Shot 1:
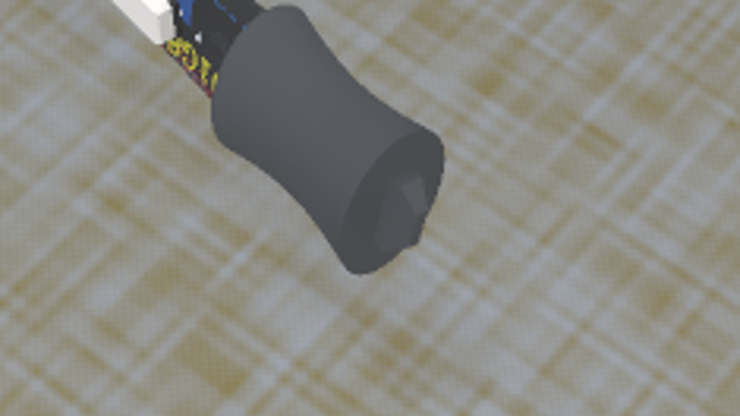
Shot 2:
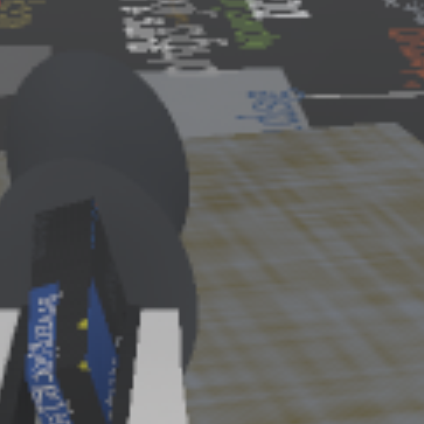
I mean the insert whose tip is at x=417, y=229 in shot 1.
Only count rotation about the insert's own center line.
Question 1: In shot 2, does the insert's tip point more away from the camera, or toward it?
away
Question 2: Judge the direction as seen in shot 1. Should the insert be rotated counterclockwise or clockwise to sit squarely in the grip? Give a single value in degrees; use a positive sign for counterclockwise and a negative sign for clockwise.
15
